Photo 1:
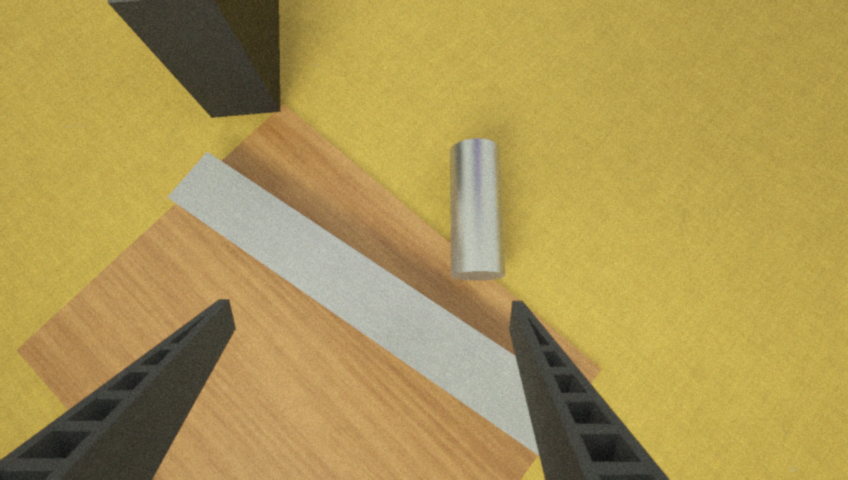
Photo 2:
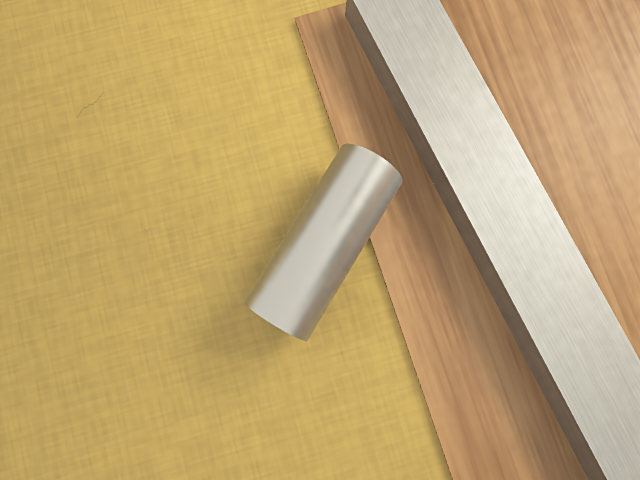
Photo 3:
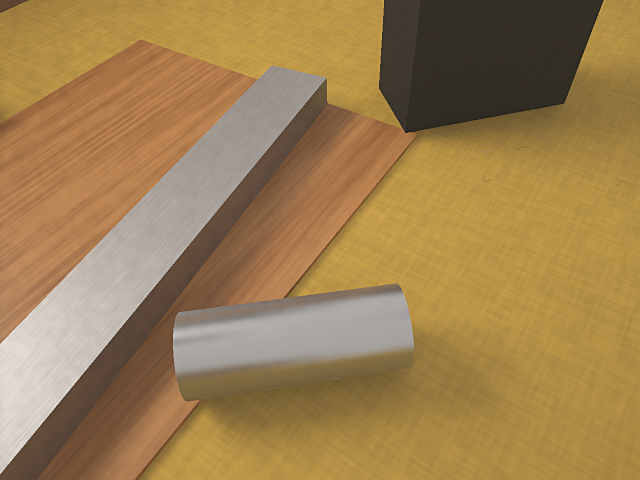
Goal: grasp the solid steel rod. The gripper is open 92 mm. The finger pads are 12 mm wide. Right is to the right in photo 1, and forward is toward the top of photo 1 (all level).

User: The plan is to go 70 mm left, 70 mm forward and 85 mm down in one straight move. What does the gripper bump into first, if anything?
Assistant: Nothing
